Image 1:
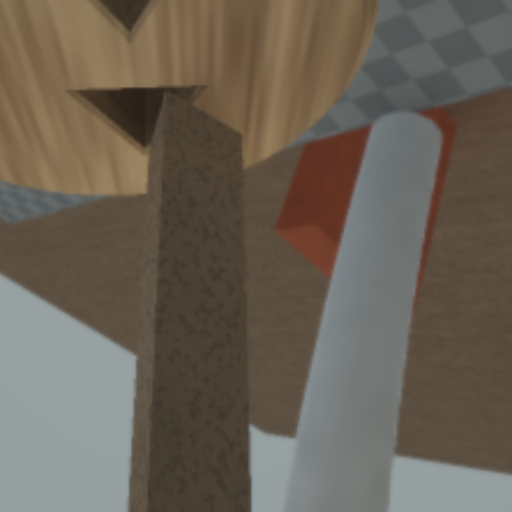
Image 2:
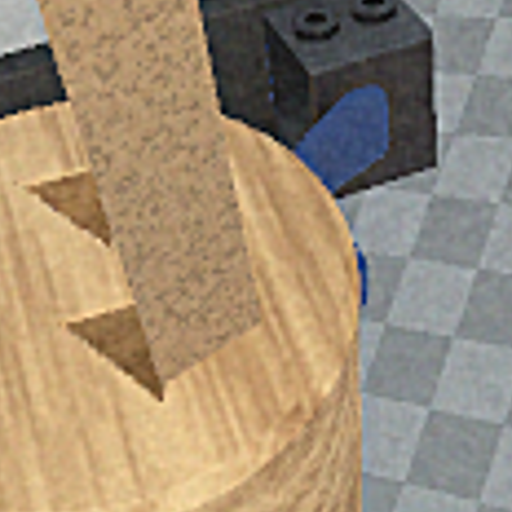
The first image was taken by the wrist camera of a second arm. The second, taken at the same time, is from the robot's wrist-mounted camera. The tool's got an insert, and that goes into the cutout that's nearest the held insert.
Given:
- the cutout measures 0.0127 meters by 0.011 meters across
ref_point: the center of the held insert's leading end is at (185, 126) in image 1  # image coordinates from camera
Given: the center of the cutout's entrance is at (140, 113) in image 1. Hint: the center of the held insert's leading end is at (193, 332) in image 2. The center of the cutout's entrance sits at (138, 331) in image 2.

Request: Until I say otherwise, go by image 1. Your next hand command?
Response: Swing the insert's tail end 3° to the right, pivoting on its tip. Twist it 43° anticlockwise, as seen from its tail end. Shift the insert 4.8 mm to the left and 1.9 mm toward the viewer. Then push it straight in.
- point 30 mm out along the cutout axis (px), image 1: (138, 403)
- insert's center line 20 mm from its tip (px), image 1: (181, 300)
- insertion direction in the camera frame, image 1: [-0.05, -0.87, 0.49]
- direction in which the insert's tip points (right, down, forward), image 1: [0.00, -0.87, 0.49]
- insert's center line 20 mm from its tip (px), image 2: (154, 188)
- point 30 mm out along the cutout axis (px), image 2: (81, 94)
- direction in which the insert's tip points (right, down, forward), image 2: [0.12, 0.62, 0.77]
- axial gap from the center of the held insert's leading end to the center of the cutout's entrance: 0.3 mm
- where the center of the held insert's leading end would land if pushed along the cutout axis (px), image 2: (193, 334)
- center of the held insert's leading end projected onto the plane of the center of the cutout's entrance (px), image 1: (185, 123)
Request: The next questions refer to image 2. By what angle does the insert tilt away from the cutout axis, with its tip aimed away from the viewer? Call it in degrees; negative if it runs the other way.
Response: 0
